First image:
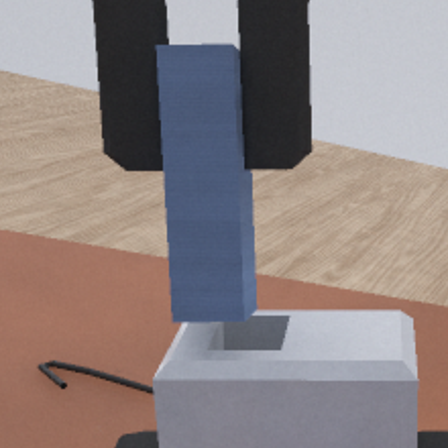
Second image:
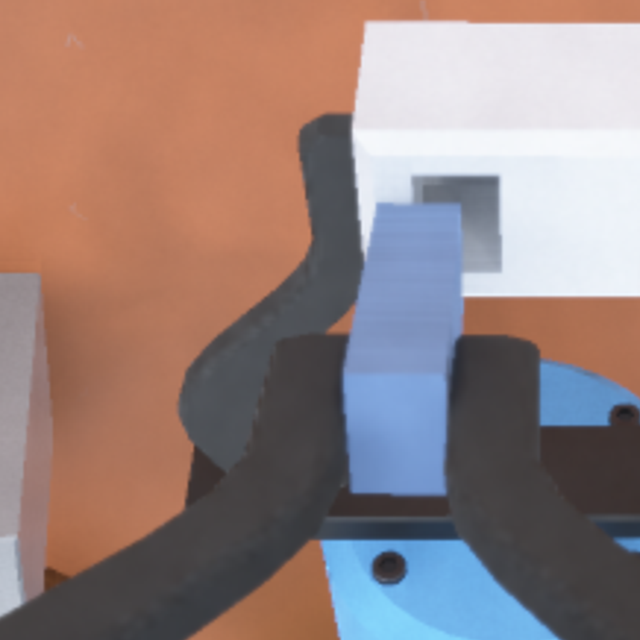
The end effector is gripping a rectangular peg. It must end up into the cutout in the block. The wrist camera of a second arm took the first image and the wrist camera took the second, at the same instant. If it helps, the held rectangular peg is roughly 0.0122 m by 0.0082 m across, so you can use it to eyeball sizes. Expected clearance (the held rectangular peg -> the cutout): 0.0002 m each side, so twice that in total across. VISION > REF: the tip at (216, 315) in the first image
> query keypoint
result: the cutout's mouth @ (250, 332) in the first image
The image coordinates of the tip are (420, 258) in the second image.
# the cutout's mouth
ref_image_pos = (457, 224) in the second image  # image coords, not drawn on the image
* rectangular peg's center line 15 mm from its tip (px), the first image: (210, 186)
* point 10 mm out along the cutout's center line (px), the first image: (245, 252)
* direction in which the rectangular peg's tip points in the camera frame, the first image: [0.01, 0.97, 0.23]
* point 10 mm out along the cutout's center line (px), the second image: (454, 292)
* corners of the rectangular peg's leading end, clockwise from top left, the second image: (376, 203), (461, 203), (463, 310), (382, 310)
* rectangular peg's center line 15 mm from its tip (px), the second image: (410, 339)
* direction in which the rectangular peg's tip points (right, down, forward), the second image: [0.00, -0.54, 0.84]
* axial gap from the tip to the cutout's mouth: 3 mm
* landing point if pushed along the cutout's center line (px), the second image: (422, 240)
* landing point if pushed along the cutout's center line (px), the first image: (218, 337)
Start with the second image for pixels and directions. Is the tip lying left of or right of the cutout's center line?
left
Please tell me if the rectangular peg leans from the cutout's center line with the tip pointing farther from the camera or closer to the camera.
farther
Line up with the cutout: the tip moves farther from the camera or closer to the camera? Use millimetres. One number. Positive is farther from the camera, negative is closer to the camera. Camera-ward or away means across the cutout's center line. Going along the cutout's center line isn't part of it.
-2
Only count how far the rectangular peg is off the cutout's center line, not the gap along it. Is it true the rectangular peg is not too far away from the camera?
No
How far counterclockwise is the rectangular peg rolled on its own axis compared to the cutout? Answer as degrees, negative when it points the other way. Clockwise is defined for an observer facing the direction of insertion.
0
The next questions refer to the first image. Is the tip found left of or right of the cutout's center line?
left
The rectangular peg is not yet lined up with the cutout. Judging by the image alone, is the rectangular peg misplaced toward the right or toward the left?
Toward the left
